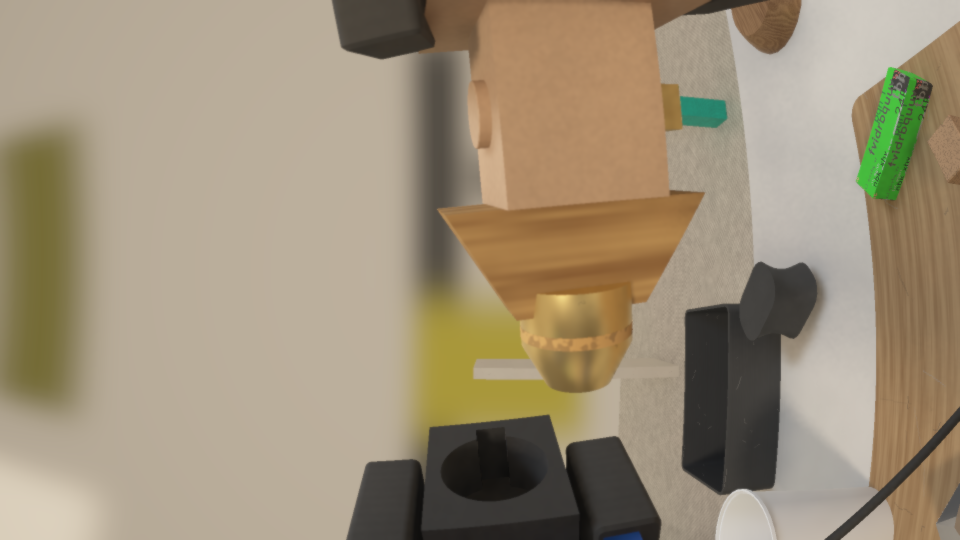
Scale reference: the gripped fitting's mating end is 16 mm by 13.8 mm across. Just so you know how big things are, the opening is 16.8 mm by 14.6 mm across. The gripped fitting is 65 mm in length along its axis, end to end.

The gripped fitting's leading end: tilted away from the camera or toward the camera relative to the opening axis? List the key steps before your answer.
If it were straight, the gripped fitting would be seen about 61° from end-on
It's seen about 67° from end-on
Its back end leans 67 - 61 = 6° away from the camera, so its leading end points toward the camera
So: toward
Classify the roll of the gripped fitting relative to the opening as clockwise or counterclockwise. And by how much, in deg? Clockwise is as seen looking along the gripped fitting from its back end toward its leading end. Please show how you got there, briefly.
Across its leading end, its midline runs from (546, 384) to (609, 373)
Matched to the opening, that would run from (545, 382) to (610, 374)
So it's rolled about 7° counterclockwise
So: 7 deg counterclockwise
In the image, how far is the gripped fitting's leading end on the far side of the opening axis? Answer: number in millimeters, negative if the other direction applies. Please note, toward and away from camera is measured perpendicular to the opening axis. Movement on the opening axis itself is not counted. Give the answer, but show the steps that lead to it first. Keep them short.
Leading end at (578, 379), opening at (494, 466)
Gap along the axis ≈ 11.6 mm
Pushed straight in, it lands at (579, 452)
Its miss has a component of 8.6 px away from the camera
Scale that way ≈ 4.38 px/mm
Offset = 8.6 / 4.38 = 2.0 mm
So: 2.0
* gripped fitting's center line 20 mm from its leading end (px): (570, 221)
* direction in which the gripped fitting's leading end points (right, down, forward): [0.09, 0.98, 0.19]
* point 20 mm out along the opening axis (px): (480, 331)
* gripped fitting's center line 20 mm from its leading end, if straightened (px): (572, 223)
